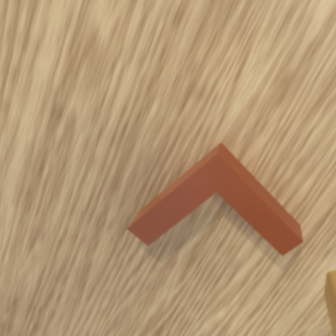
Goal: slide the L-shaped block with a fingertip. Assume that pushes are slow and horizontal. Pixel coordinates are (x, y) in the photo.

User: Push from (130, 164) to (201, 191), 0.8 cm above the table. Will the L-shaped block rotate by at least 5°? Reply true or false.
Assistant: false
